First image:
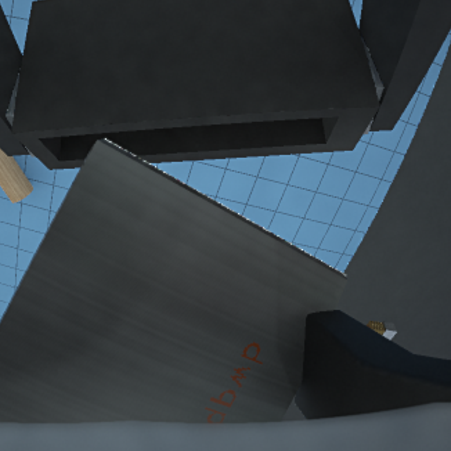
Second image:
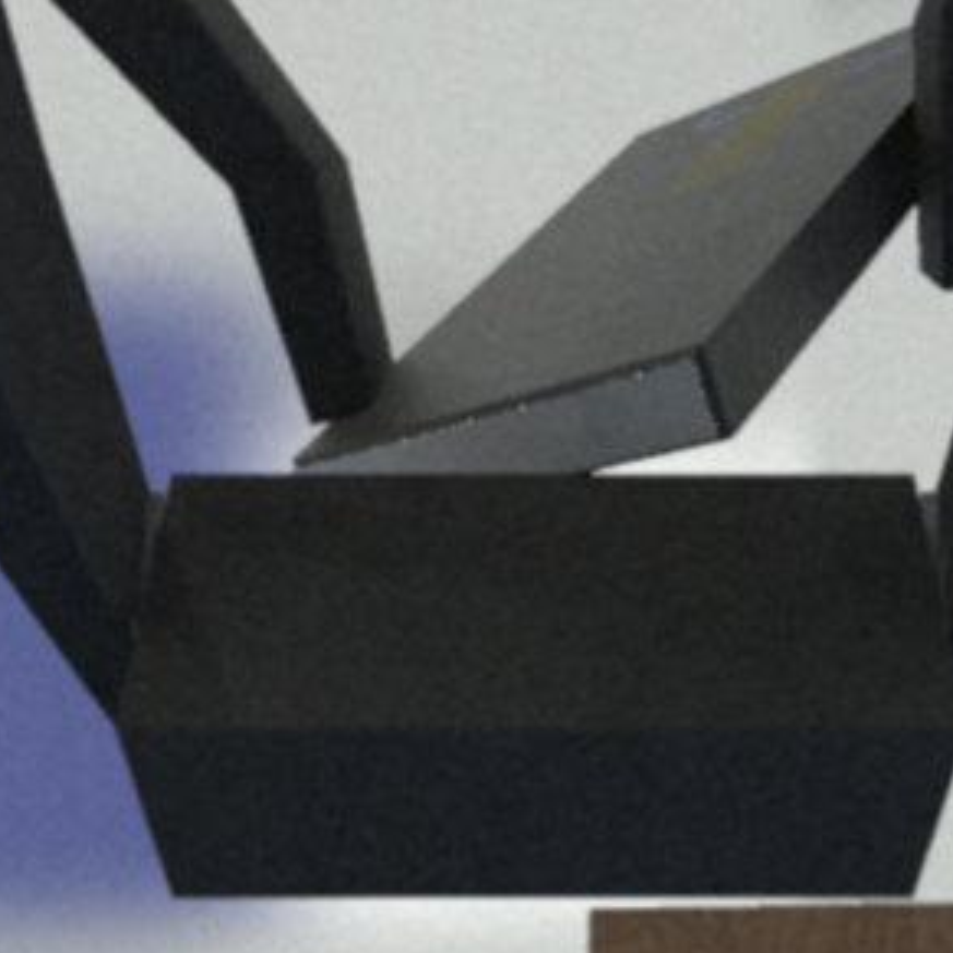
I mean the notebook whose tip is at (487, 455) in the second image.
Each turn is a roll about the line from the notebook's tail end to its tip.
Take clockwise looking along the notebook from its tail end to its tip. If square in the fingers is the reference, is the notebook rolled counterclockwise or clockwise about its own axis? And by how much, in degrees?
14° clockwise
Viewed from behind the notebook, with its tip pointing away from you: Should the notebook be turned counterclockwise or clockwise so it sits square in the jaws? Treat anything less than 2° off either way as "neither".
counterclockwise
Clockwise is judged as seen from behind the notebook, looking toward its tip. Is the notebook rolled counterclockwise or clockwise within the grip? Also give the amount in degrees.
14° clockwise
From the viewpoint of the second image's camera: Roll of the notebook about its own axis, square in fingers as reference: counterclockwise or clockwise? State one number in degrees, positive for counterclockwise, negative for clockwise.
14
